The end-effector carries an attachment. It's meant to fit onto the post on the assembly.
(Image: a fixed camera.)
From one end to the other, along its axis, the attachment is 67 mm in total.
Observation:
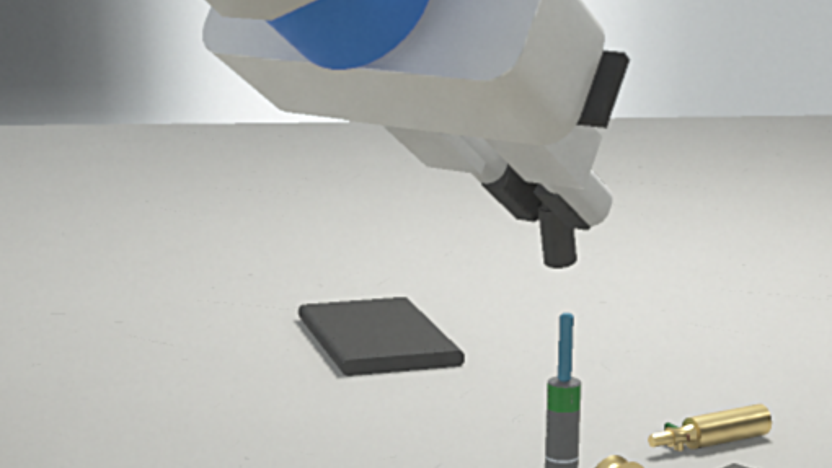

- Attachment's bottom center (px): (560, 261)
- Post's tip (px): (566, 313)
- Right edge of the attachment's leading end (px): (577, 260)
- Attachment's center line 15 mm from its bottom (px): (556, 225)
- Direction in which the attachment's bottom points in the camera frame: [0.14, 0.86, 0.49]
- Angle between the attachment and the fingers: 41°
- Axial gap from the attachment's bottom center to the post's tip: 19.3 mm
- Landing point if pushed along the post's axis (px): (558, 310)
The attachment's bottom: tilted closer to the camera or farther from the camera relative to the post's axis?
Farther
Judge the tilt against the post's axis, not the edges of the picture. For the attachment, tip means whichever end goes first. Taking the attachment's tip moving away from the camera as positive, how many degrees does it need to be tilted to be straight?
-12°
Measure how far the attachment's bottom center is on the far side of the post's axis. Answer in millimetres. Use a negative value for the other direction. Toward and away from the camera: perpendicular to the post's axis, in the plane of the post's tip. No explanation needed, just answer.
+4.3
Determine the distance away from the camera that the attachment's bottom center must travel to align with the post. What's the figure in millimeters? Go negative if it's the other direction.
-4.3
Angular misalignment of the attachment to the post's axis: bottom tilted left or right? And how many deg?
Right, 7°
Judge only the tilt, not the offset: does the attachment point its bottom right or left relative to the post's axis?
Right
